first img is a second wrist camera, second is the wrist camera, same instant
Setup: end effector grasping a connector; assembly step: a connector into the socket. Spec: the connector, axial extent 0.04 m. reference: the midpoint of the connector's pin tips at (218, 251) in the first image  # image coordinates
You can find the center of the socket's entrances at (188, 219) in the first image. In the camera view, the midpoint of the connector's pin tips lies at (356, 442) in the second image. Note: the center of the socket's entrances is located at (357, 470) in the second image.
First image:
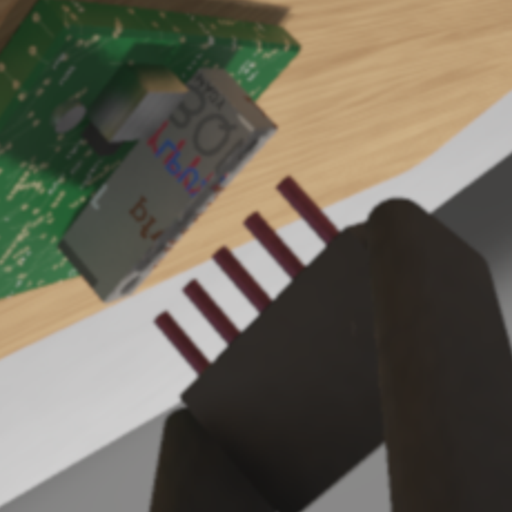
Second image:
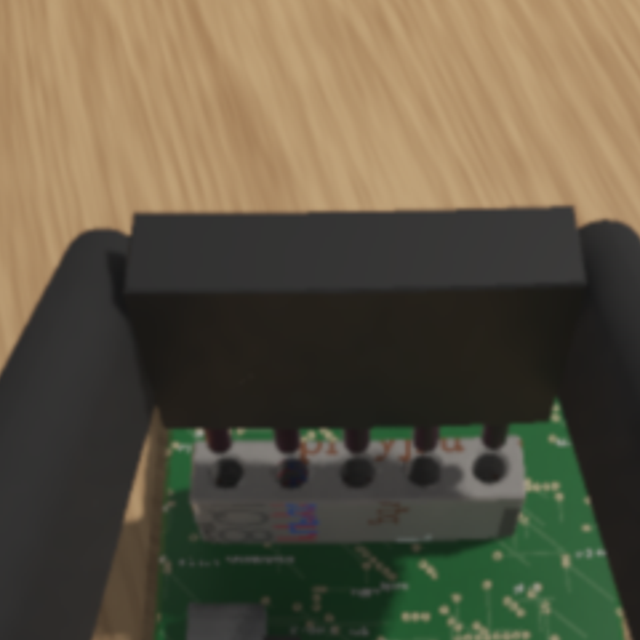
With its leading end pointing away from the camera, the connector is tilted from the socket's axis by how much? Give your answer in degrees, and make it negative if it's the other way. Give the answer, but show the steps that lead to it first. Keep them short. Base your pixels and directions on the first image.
If it were straight, the connector would be seen about 77° from end-on
It's seen about 77° from end-on
Its tail end leans 77 - 77 = 0°
Final answer: 0
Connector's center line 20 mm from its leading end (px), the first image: (300, 346)
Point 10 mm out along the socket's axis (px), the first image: (228, 265)
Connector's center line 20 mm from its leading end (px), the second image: (355, 358)
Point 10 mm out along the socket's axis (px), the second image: (356, 434)
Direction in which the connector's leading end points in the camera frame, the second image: [0.01, 0.71, 0.70]
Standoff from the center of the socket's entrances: 7.2 mm
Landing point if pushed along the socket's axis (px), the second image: (357, 467)
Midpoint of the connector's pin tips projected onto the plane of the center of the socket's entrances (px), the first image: (189, 218)
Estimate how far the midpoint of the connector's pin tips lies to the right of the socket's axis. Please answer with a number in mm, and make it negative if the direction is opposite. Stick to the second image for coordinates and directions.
0.0
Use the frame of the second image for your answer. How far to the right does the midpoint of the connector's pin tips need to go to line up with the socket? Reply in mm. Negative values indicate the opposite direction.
0.0
